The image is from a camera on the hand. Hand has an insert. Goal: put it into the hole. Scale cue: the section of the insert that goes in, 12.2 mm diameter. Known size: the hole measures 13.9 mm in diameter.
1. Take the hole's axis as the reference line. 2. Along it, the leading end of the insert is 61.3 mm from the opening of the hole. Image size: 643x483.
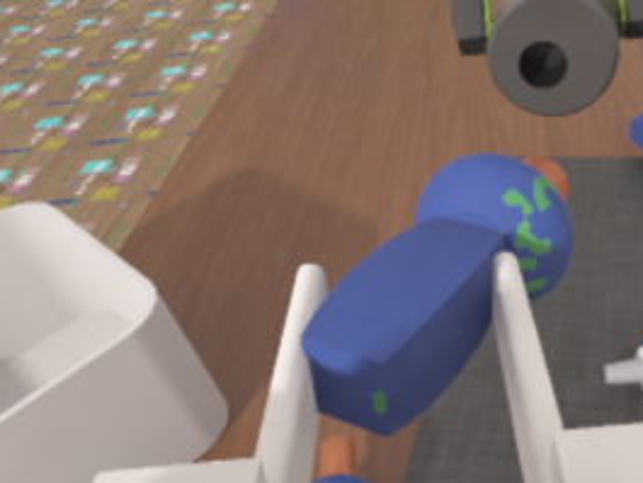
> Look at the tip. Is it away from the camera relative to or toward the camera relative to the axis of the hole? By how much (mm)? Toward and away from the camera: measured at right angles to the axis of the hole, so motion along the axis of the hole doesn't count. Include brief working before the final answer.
Tip at (540, 183), hole at (542, 65)
Gap along the axis ≈ 61.3 mm
Pushed straight in, it lands at (553, 70)
Its miss has a component of 3.9 px away from the camera
Scale that way ≈ 3.49 px/mm
Offset = 3.9 / 3.49 = 1.1 mm
Final answer: 1.1 mm away

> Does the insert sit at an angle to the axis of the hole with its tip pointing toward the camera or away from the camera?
Away

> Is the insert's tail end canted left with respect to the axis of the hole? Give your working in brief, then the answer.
Tip at (540, 183)
50 mm back along its center line: (422, 306)
If it were straight, that would be at (519, 362)
The difference has a component of 103.4 px left
At about 6.98 px/mm, that's 103.4 / 6.98 = 14.8 mm
Its tail end leans asin(14.8 / 50) = 17° that way, so its tip points right
Final answer: Yes

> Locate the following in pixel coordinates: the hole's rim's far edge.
(539, 88)

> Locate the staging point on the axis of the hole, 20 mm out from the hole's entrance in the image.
(538, 94)

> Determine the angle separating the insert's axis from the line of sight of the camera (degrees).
29

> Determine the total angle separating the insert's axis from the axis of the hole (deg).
19
